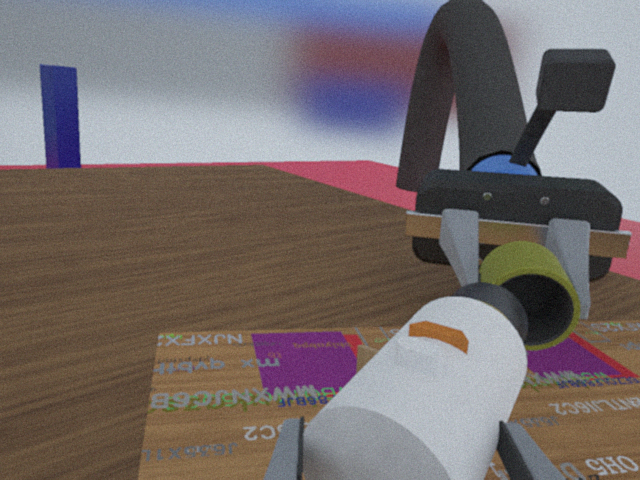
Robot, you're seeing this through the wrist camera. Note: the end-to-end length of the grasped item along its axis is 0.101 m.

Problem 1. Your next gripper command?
Swing the grasped item's back end 17° right and 6° away from the camera, pivoting on its tip. Move the grasped item 17 mm right and 9 mm away from the camera. Then slide it straight in.
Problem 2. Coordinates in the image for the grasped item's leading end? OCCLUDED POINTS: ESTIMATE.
(486, 318)
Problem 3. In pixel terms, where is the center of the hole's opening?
(530, 310)
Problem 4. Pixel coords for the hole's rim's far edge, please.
(537, 343)
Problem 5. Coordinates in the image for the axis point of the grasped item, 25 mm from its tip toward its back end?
(468, 345)
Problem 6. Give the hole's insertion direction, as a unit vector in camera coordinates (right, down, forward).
[0.25, -0.30, 0.92]
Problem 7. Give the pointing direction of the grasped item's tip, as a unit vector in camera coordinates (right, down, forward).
[0.53, -0.26, 0.81]
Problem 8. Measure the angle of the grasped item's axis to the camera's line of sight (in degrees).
28
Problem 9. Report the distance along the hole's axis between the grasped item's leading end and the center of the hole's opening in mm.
20 mm
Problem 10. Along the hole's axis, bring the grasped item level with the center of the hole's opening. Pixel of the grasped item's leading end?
(483, 297)
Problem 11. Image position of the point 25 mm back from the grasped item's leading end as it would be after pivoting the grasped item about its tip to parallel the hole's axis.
(490, 350)
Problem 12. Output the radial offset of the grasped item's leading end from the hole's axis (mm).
20
